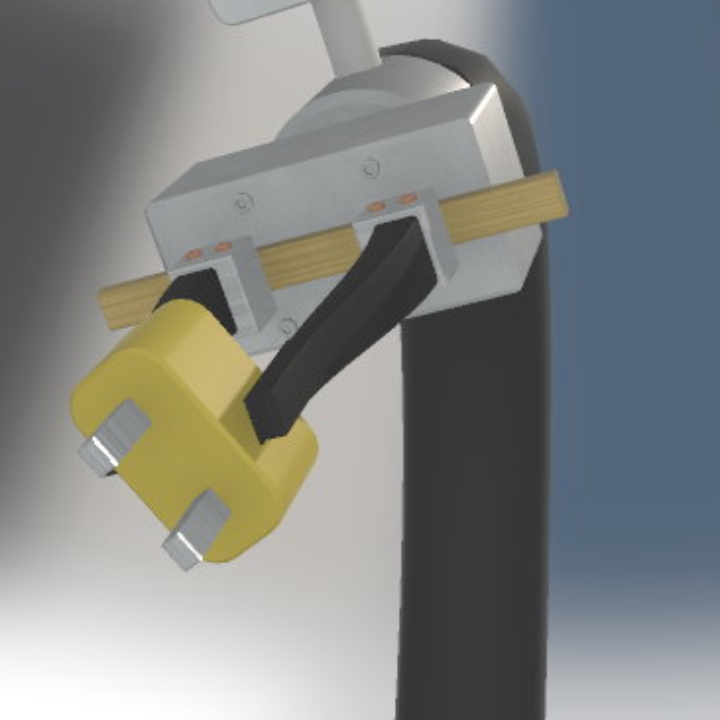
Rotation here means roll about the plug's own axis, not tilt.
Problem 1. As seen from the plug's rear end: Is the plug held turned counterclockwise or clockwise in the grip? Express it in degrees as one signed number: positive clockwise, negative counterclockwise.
23
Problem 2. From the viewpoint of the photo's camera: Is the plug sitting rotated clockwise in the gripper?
No
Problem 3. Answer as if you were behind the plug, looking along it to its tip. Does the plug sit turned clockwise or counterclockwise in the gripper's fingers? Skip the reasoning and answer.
Clockwise
